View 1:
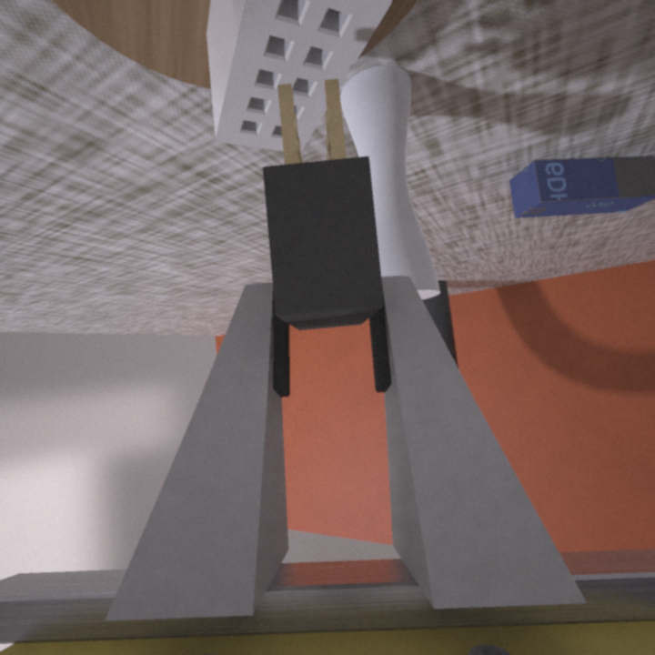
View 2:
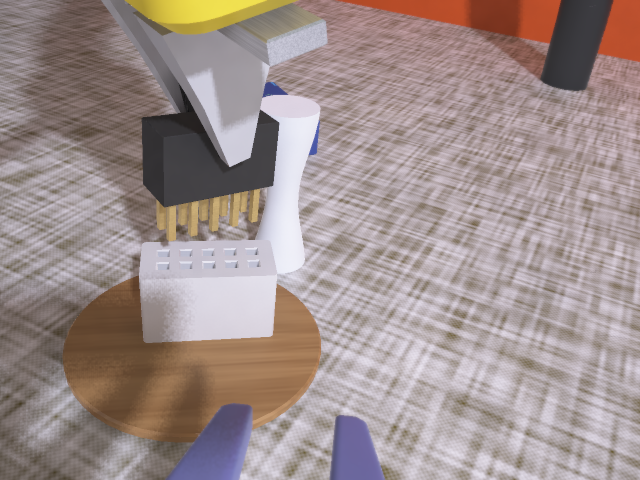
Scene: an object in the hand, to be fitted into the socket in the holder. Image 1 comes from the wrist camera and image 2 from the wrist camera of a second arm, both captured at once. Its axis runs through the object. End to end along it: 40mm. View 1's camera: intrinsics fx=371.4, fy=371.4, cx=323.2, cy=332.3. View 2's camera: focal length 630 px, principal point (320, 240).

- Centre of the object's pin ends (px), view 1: (312, 139)
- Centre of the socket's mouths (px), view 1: (286, 84)
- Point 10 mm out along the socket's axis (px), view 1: (290, 128)
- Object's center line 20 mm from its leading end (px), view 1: (321, 230)
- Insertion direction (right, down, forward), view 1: [-0.11, -0.99, 0.08]
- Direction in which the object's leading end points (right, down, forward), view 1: [-0.09, -0.99, 0.05]
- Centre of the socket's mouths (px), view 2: (208, 258)
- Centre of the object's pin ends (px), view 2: (208, 224)
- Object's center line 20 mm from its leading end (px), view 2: (210, 173)
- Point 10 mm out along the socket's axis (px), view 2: (208, 234)
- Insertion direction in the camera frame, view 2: [-0.09, 0.84, 0.53]
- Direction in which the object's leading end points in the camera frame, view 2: [-0.13, 0.84, 0.52]
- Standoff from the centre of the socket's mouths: 11.5 mm
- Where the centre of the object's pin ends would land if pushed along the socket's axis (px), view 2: (208, 250)
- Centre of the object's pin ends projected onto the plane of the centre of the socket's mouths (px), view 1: (307, 89)
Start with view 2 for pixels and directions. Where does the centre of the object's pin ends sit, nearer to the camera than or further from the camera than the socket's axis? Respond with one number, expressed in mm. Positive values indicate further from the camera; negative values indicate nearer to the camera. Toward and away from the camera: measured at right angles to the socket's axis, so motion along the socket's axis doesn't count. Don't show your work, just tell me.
+4.9
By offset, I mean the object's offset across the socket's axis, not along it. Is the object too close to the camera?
No.
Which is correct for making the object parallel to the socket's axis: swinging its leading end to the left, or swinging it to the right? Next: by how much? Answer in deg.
2° right
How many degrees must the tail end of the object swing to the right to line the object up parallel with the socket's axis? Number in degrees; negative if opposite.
-2
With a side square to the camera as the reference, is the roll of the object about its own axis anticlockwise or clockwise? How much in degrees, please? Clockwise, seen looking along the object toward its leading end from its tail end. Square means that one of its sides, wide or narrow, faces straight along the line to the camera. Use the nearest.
28° anticlockwise
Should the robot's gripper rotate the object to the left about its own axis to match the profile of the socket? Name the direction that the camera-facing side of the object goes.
Yes
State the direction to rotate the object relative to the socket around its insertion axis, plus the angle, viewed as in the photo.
clockwise, 25°
